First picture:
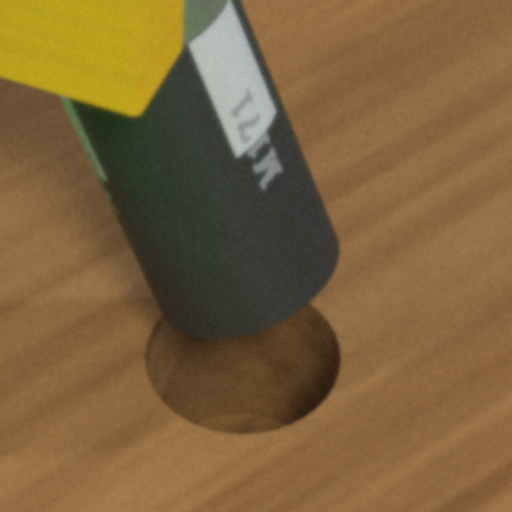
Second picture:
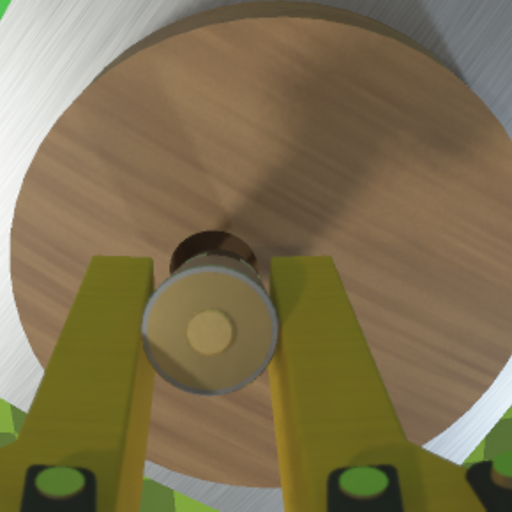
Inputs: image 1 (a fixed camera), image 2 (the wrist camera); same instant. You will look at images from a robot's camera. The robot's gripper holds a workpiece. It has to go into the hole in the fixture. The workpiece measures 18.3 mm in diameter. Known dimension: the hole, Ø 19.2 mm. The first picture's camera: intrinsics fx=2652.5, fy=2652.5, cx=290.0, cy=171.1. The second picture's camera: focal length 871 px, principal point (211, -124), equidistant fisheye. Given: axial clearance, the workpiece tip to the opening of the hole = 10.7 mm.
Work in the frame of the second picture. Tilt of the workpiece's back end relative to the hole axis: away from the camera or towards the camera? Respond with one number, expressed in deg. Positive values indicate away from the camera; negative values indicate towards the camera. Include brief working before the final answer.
If it were straight, the workpiece would be seen about 27° from end-on
It's seen about 5° from end-on
Its back end leans 27 - 5 = 22° towards the camera, so its tip points away from the camera
Final answer: -22
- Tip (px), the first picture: (249, 275)
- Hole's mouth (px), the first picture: (243, 356)
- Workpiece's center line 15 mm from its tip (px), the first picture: (197, 155)
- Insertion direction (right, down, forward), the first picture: [-0.02, 0.69, 0.72]
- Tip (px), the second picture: (217, 292)
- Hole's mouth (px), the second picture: (213, 270)
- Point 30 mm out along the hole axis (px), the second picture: (204, 335)
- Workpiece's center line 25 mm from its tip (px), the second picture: (214, 303)
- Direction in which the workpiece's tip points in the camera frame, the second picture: [0.02, 0.38, 0.92]
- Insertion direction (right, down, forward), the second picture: [0.06, 0.02, 1.00]
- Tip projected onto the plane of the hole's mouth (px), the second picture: (219, 270)
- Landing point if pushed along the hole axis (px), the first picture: (249, 347)
